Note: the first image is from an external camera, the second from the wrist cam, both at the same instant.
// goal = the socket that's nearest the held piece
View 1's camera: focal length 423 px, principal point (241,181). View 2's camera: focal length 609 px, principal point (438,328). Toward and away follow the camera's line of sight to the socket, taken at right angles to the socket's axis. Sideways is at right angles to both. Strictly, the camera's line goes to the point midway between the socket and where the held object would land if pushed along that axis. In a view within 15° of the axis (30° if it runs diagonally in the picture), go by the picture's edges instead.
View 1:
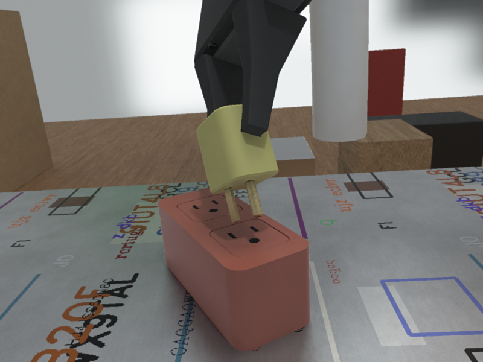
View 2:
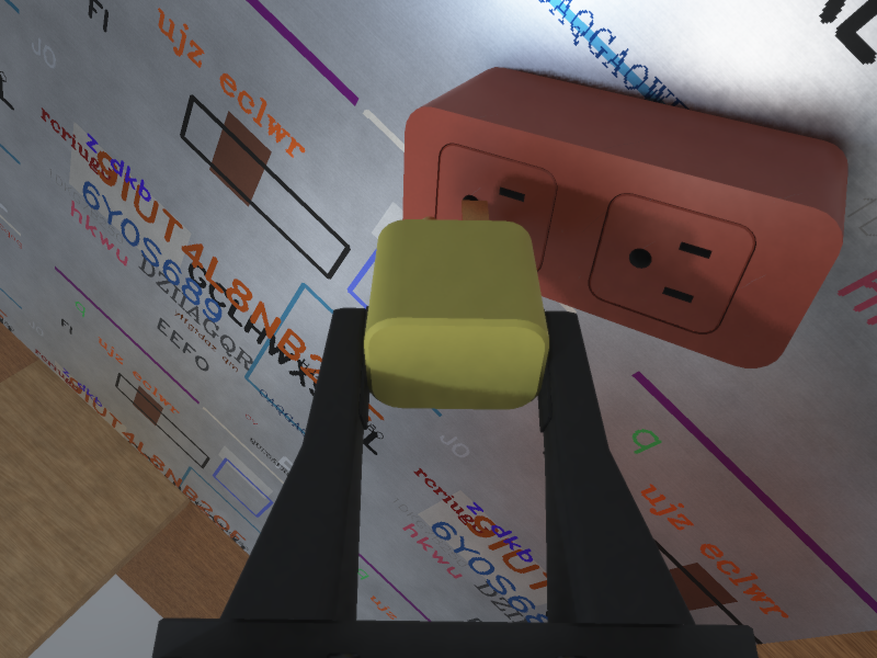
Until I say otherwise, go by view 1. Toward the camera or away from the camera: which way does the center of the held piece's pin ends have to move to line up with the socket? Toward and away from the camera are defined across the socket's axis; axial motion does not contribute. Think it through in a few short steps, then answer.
View 1: leading end at (252,217), socket at (248,236)
View 2: leading end at (452,223), socket at (490,210)
Let g be the gap along the axis, d the offset away from view 1's camera, and s the offset to the right in view 1
s ≈ 2.6 mm
In view 1 it looks 8.4 mm out along the axis: 0.89 g + 0.45 d = 8.4
In view 2 it looks -4.2 mm across the axis (down is positive): 0.99 d + 0.11 s = -4.2
Solving: g = 11.7 mm, d = -4.5 mm
Final answer: away

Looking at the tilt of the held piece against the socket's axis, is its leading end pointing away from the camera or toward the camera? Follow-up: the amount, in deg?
toward, 28 degrees
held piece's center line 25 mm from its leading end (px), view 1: (239,167)
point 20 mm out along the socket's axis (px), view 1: (245,198)
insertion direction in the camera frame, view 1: [0.07, 0.94, 0.33]
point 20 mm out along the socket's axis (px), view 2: (455,244)
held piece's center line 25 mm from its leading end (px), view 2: (454,286)
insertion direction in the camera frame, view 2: [0.49, -0.54, 0.69]
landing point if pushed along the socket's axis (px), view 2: (473,205)
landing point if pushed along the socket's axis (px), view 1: (253,239)

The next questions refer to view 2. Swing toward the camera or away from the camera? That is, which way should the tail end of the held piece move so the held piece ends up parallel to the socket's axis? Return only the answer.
away

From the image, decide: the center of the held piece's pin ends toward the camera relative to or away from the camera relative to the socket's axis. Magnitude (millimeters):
away, 3.2 mm

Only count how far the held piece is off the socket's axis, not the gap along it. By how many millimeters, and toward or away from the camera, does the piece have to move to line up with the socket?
3.2 mm toward the camera.
